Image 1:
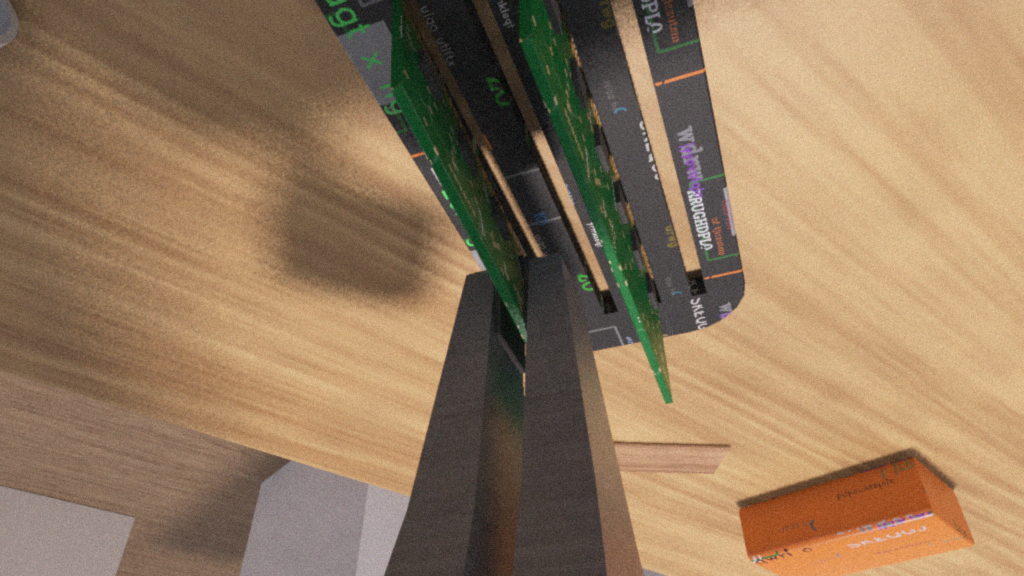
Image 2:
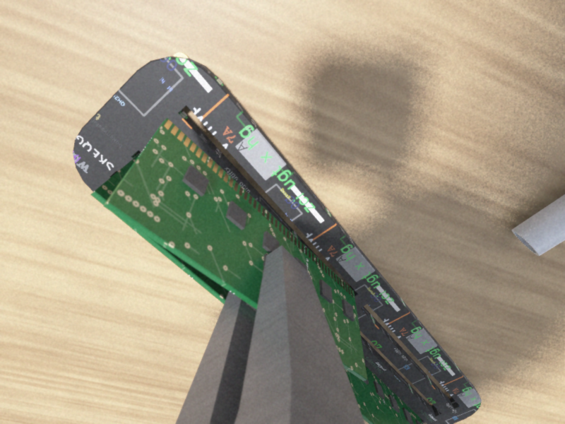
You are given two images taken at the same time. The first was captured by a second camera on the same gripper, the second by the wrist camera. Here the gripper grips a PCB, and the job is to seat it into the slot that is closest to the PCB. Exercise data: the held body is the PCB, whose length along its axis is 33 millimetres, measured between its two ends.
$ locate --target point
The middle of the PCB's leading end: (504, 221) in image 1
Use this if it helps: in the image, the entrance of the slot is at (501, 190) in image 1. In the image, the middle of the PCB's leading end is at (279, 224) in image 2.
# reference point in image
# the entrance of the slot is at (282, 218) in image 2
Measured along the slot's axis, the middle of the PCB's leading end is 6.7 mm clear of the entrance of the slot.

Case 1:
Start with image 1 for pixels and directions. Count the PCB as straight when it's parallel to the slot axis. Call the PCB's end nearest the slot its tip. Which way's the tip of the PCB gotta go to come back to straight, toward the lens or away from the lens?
Toward
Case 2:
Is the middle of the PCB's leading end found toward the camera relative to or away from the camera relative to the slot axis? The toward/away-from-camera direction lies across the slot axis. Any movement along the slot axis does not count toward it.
Away
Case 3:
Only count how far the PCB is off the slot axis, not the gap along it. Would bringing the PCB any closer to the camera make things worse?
No
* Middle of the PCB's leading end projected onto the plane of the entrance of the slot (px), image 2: (279, 214)
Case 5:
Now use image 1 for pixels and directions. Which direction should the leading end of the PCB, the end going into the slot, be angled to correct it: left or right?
right
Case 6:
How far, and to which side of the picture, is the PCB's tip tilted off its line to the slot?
7.0° to the left
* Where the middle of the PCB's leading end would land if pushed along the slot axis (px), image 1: (504, 197)
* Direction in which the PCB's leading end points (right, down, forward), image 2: [0.04, -0.66, 0.75]
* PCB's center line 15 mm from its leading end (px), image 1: (514, 268)
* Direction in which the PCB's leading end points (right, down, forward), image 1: [-0.12, -0.63, 0.77]
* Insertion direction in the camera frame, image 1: [0.00, -0.78, 0.63]
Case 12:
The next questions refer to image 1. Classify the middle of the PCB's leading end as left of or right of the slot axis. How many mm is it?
1 mm right
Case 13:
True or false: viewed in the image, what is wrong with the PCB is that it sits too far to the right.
True
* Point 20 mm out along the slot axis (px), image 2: (284, 251)
